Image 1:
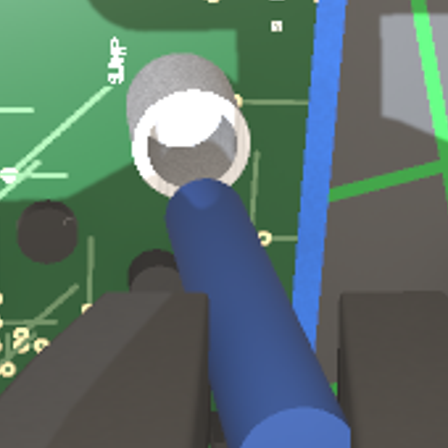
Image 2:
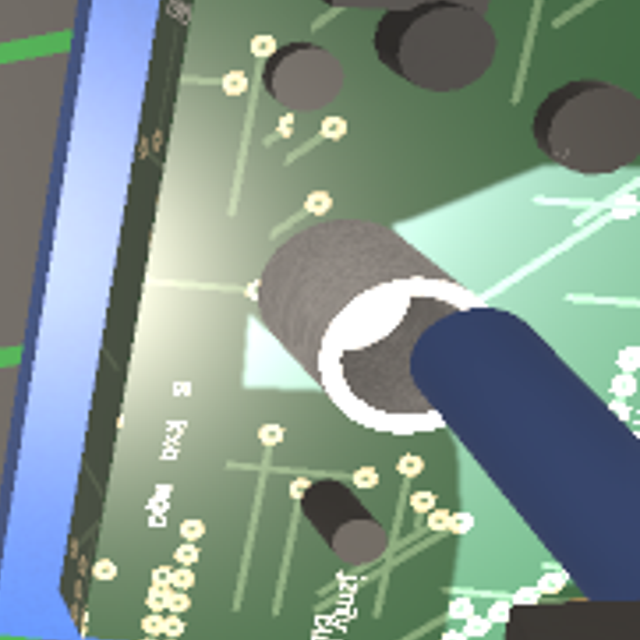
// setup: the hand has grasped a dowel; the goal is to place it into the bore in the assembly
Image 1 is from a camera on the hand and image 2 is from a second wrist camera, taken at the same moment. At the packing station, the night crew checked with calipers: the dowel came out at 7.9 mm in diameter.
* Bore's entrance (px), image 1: (192, 146)
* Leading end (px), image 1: (205, 216)
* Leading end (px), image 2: (474, 359)
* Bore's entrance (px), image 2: (410, 356)
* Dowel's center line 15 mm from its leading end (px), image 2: (577, 476)
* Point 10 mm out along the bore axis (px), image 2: (470, 411)
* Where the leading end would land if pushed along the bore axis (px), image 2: (414, 307)
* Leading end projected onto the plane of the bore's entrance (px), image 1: (195, 180)
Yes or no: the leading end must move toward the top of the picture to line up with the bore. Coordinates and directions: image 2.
No
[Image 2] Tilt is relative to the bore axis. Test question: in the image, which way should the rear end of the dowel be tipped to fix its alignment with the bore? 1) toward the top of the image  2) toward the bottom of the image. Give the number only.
1
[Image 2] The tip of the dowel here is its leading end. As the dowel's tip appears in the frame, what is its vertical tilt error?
Tip tilted up
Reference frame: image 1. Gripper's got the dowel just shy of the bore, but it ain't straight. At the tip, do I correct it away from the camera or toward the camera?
Toward
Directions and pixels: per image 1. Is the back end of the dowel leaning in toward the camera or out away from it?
toward
